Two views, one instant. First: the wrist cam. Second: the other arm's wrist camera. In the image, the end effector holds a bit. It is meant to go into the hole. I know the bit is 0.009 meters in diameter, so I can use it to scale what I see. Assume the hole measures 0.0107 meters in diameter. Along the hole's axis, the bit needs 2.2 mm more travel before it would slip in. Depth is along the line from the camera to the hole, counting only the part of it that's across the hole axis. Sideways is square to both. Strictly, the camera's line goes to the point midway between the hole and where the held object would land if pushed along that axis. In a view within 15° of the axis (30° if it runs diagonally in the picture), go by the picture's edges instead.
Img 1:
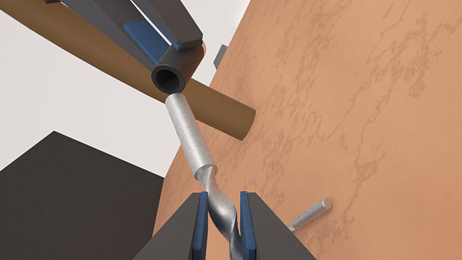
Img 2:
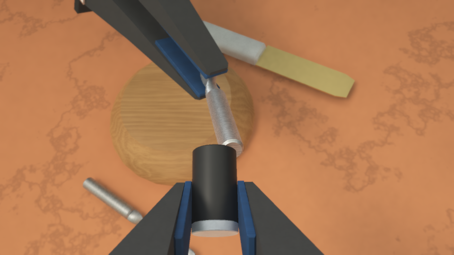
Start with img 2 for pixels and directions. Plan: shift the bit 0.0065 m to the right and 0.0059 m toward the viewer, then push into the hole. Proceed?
No. That move goes the wrong way. Tilt the bit's rear end 8° to the right and 36° toward the viewer, pivoting on its leading end. Move the bit 0.0065 m to the left and 0.0059 m toward the viewer. Then slide it straight in.
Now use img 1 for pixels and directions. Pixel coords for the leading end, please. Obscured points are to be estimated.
(174, 100)
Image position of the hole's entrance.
(167, 80)
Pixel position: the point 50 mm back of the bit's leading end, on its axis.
(213, 188)
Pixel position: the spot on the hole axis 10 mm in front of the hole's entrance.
(158, 94)
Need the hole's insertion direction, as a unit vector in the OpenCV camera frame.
[0.27, -0.63, 0.72]
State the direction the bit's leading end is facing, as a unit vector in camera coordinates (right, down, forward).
[-0.35, -0.66, 0.67]
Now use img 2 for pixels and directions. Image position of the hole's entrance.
(214, 151)
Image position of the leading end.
(232, 150)
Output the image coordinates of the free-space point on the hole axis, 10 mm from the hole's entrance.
(214, 125)
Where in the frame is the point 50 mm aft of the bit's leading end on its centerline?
(213, 90)
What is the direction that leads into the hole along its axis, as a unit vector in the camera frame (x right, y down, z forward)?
[0.02, 0.92, -0.38]
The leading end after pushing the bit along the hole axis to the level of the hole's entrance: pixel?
(232, 156)
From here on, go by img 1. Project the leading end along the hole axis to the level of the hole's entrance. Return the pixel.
(176, 97)
